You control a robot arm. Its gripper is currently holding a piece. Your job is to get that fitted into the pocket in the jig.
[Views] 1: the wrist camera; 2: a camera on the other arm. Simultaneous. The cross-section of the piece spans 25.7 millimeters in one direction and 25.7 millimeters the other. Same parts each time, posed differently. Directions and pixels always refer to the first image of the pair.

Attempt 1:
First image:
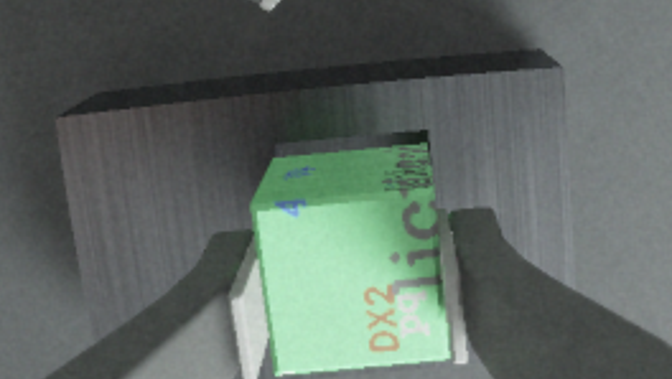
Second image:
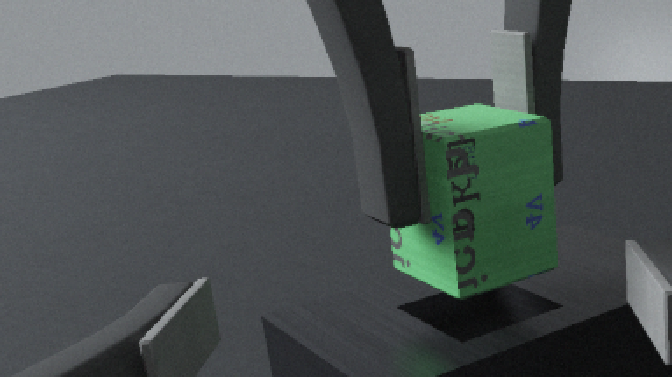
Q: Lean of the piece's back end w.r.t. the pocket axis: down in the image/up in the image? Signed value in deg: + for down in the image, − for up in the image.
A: 0

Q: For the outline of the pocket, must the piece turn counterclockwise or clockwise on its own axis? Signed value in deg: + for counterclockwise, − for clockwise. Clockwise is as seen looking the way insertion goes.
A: 0
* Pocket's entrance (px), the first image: (358, 211)
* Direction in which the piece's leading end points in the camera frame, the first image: [-0.11, -0.30, 0.95]

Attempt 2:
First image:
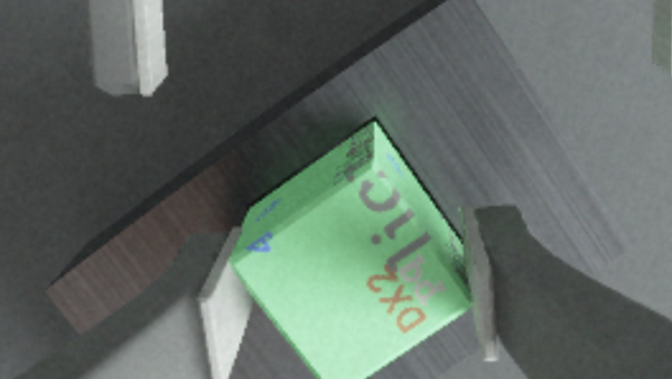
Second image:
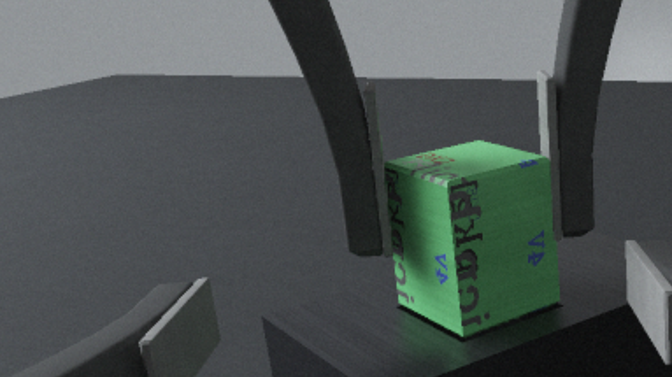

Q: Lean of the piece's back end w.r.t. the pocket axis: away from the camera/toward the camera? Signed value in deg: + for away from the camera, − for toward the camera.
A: 0

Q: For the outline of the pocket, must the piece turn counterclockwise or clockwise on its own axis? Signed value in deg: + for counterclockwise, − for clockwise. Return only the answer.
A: 0
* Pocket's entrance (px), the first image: (356, 224)
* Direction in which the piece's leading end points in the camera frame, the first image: [-0.12, -0.29, 0.95]

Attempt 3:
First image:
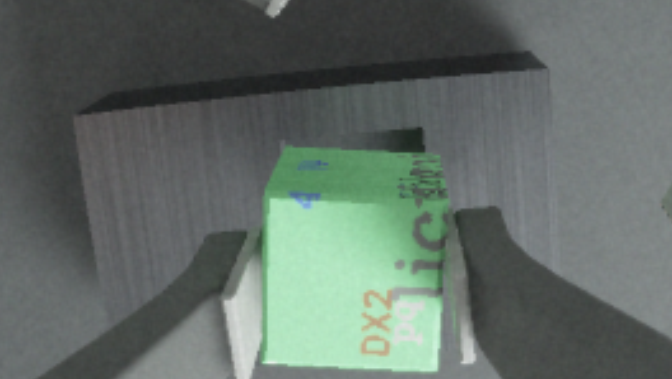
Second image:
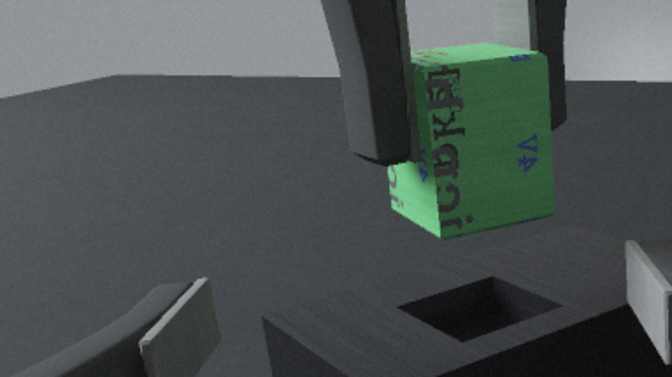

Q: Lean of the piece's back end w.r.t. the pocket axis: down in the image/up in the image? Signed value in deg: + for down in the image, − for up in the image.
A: 0

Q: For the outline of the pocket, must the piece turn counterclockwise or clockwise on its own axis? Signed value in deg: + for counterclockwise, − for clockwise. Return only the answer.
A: 9
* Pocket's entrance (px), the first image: (357, 203)
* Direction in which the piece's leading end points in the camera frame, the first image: [-0.11, -0.30, 0.95]

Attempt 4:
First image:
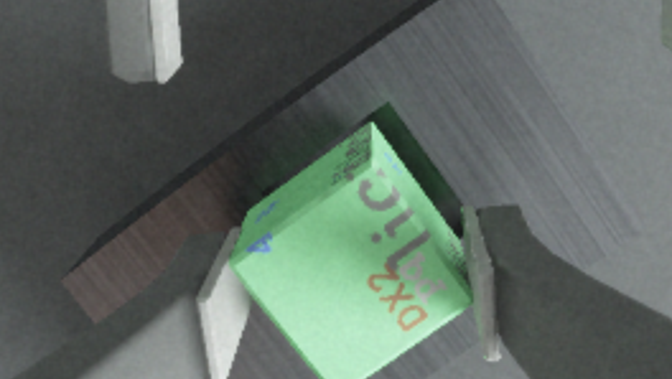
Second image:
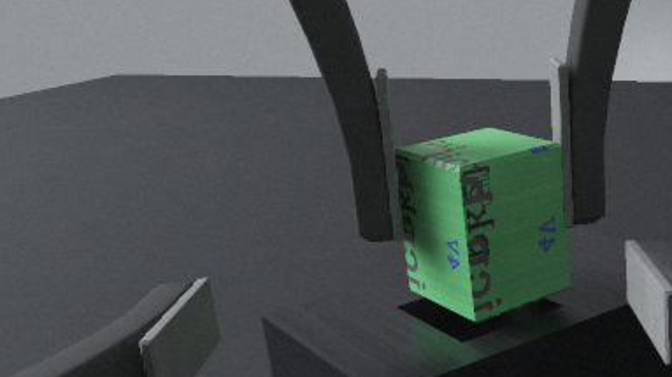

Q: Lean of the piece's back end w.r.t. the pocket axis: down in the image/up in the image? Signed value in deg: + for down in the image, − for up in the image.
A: -1

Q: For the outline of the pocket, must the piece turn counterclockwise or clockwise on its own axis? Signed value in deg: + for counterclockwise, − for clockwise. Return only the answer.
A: 0
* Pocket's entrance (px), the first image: (370, 209)
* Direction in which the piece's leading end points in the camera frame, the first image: [-0.13, -0.29, 0.95]

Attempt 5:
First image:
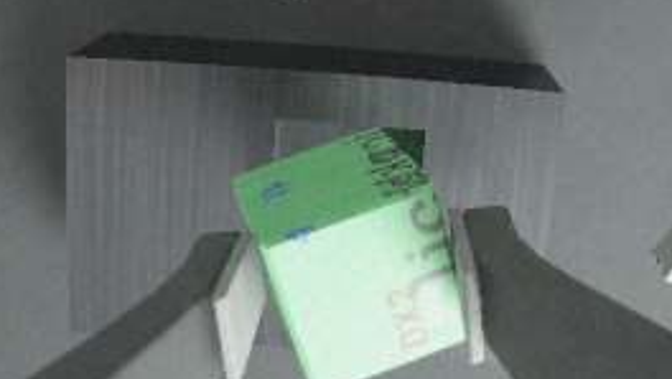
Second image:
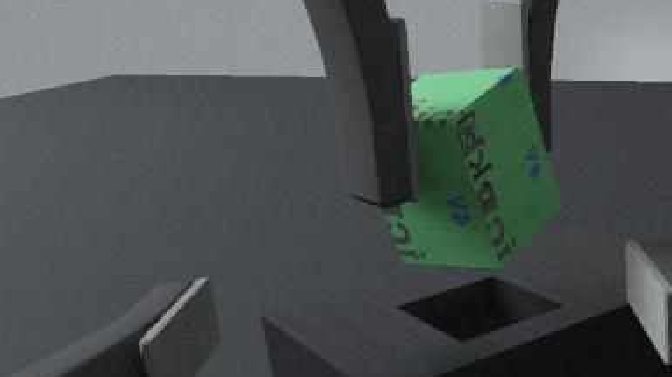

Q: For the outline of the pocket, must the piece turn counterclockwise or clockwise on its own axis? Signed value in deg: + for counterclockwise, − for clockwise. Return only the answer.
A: -20
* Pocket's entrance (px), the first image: (345, 196)
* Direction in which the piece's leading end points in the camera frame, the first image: [-0.36, -0.36, 0.86]

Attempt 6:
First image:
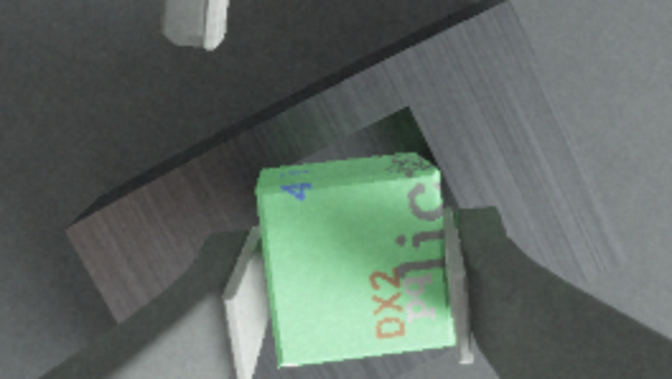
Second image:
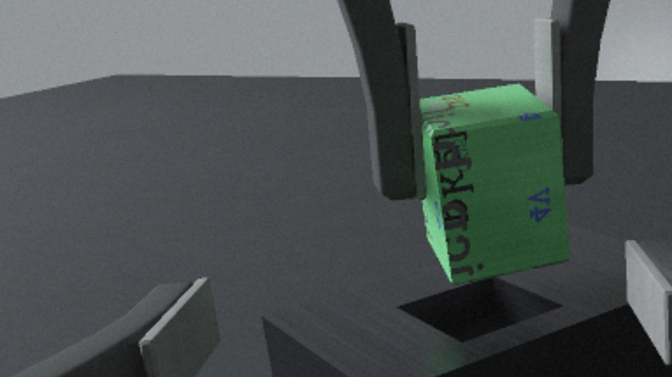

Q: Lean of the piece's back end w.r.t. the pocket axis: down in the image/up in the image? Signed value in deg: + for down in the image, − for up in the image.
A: -5

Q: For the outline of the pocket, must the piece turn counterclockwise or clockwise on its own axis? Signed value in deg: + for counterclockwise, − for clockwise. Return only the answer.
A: 21
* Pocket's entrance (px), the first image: (374, 205)
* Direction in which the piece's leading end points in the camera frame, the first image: [-0.20, -0.18, 0.96]
